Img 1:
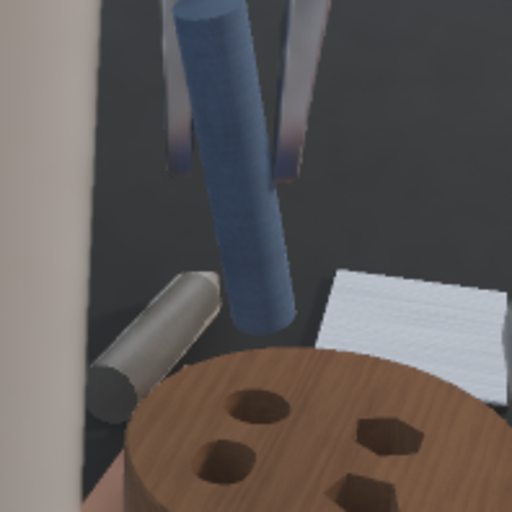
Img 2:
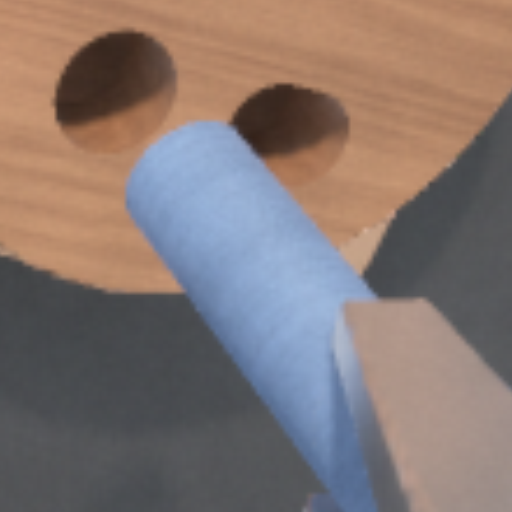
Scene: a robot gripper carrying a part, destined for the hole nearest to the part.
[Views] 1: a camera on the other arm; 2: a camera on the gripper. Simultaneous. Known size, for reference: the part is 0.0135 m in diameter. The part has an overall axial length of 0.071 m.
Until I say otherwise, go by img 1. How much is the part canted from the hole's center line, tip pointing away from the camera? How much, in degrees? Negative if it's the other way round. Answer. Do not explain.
+9
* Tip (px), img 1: (263, 315)
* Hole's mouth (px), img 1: (256, 406)
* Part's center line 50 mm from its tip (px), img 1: (226, 106)
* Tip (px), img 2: (184, 177)
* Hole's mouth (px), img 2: (116, 94)
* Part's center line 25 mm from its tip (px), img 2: (310, 337)
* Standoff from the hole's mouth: 22.4 mm
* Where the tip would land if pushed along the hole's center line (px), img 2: (114, 95)
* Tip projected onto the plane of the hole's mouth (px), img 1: (256, 405)
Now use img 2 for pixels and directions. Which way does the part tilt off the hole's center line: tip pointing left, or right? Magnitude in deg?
Left, 9°
